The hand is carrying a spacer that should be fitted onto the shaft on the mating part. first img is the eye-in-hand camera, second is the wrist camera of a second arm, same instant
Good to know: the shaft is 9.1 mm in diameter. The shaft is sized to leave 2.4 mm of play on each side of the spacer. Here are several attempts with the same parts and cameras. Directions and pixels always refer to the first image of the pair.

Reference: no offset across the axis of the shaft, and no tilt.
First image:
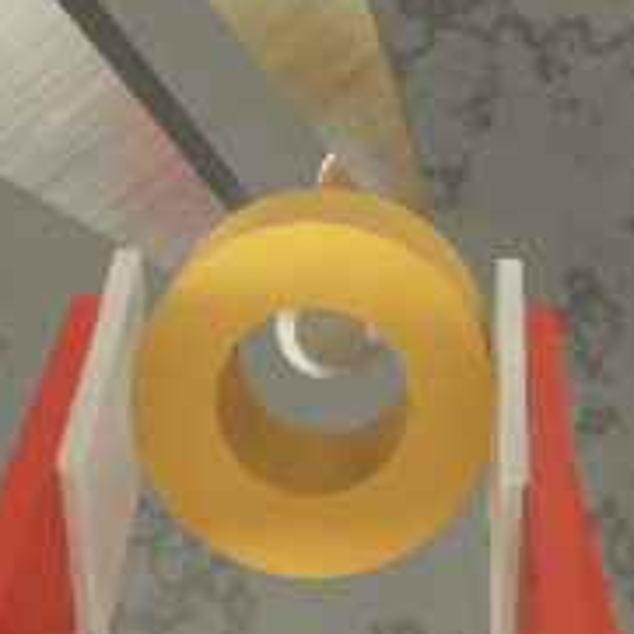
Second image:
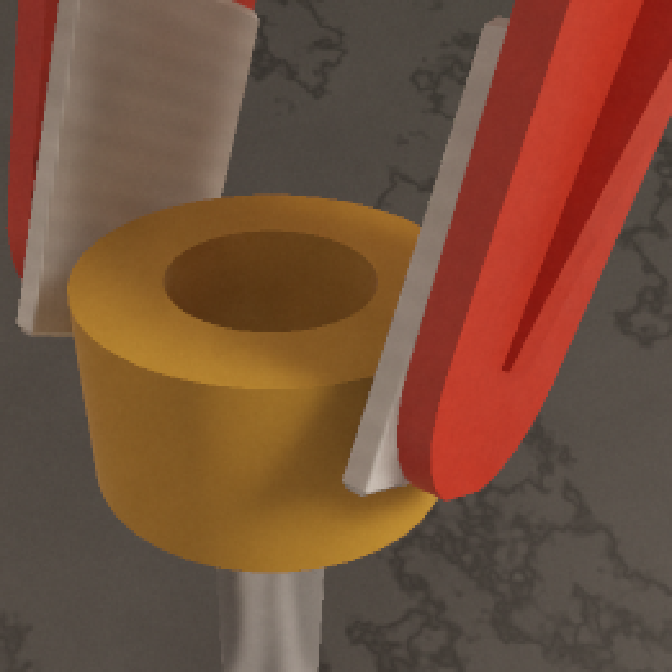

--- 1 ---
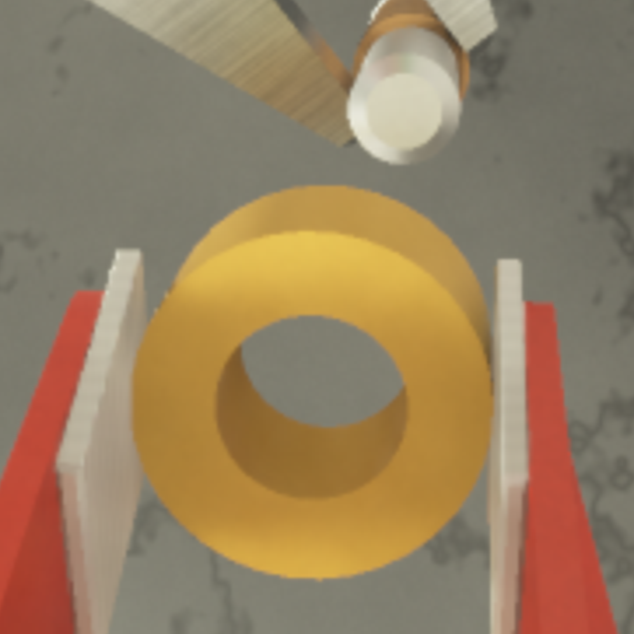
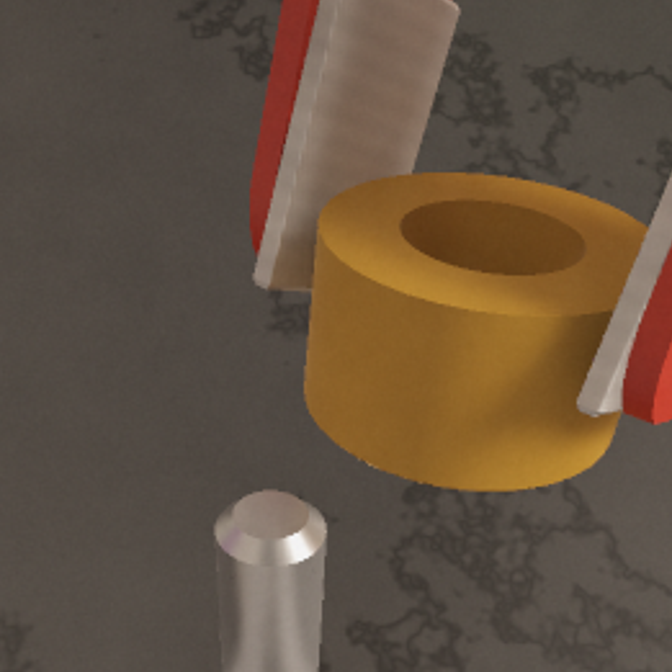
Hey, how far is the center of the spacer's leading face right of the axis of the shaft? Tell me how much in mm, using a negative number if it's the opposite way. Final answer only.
-6.1
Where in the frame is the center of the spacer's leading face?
[327, 344]
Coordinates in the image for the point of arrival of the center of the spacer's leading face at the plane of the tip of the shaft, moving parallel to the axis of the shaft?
[330, 333]
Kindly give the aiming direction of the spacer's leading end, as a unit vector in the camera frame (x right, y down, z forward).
[0.01, -0.17, 0.99]

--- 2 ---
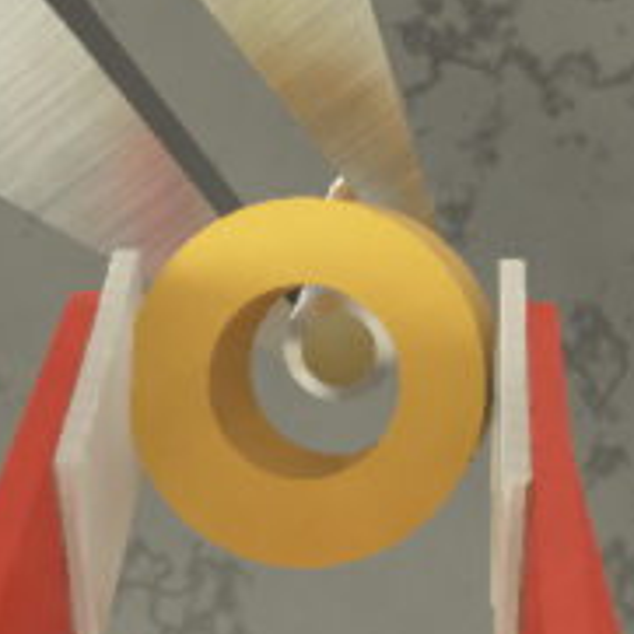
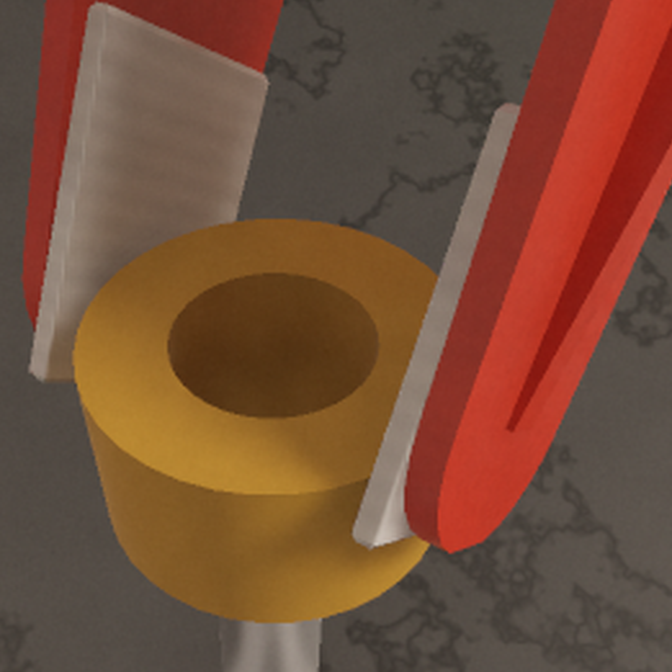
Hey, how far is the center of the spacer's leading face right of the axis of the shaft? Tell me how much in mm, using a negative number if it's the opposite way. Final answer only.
0.0
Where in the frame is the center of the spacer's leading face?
[336, 365]
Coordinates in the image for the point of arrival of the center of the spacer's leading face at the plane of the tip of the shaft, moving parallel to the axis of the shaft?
[338, 357]
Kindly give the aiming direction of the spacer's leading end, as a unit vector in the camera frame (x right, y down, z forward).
[0.10, 0.09, 0.99]

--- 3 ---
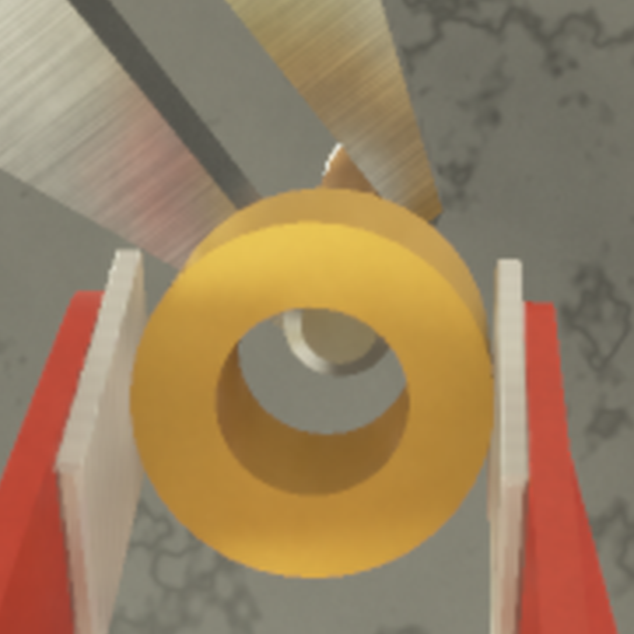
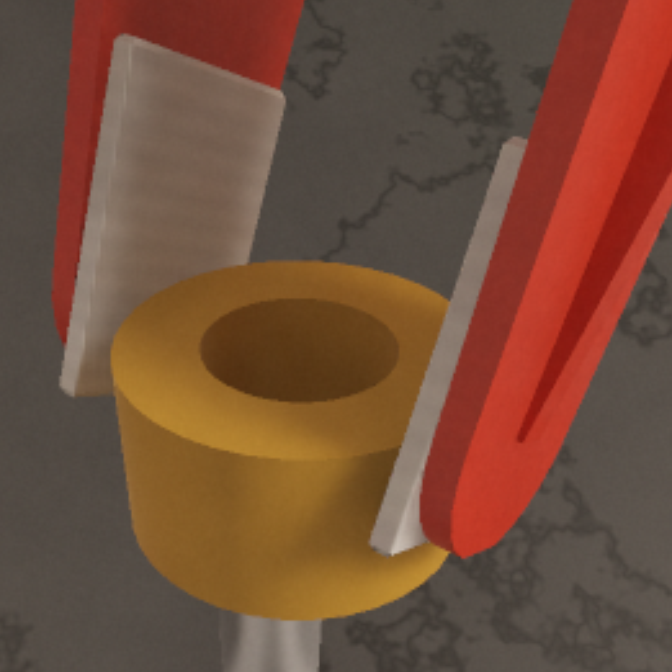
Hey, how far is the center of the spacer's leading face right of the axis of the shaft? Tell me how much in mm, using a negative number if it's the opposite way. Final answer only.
-0.6
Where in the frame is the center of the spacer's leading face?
[326, 349]
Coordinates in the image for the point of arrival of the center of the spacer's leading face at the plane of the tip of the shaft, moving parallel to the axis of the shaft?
[326, 348]
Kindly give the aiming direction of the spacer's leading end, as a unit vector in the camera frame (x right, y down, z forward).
[-0.01, -0.11, 0.99]
